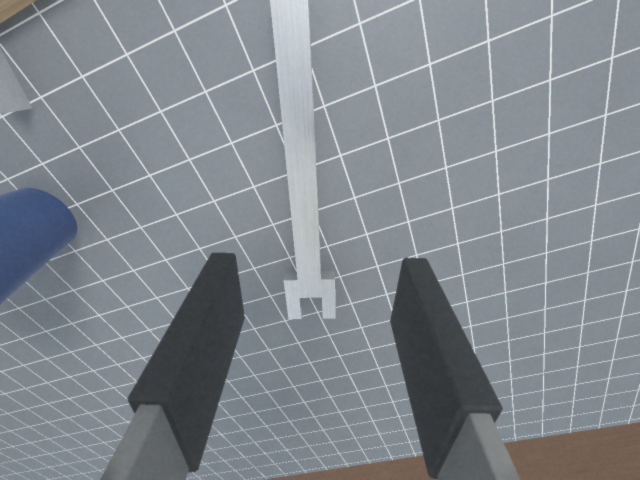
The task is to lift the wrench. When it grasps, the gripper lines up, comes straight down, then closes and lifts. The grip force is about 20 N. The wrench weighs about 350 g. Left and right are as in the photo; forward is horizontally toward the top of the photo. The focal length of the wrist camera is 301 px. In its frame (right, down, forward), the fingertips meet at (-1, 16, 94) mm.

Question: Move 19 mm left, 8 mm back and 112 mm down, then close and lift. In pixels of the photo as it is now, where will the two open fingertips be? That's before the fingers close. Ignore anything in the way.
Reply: (255, 183) and (329, 185)

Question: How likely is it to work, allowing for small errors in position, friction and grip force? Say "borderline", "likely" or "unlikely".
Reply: likely

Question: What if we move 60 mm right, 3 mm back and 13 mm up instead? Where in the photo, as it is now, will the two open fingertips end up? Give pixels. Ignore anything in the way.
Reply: (448, 329) and (620, 334)

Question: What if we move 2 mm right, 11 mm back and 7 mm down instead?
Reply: (255, 298) and (393, 302)
